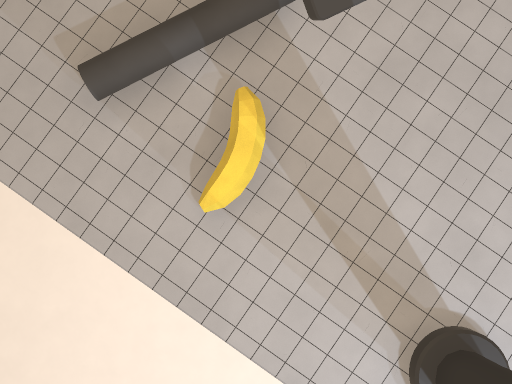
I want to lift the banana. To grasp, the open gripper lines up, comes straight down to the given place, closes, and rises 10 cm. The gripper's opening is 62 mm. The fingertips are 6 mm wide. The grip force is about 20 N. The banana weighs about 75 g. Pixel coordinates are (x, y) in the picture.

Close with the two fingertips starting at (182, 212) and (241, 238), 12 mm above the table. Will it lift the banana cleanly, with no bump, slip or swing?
No.
